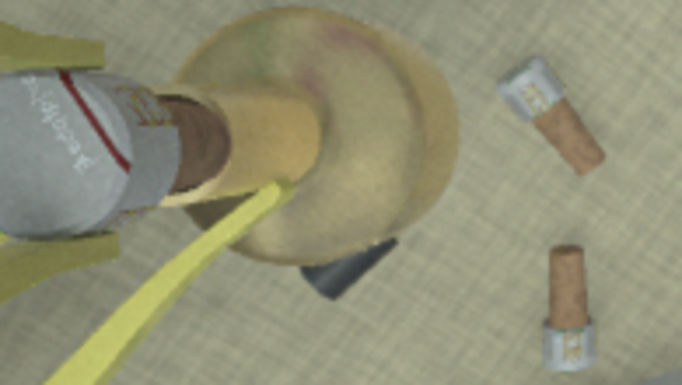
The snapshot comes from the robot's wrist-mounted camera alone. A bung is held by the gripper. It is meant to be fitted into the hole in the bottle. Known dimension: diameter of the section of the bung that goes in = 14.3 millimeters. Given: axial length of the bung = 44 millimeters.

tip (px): [189, 144]
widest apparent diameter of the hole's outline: 106 px
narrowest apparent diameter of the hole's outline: 101 px
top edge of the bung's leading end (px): [186, 104]
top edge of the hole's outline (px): [166, 93]
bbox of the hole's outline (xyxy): [117, 93, 222, 195]
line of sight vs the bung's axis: 21°
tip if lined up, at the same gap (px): [169, 144]
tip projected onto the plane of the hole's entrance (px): [189, 144]

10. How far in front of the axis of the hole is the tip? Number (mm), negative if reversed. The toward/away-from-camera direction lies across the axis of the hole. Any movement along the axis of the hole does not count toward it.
+3

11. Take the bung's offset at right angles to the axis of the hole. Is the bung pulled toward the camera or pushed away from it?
pulled
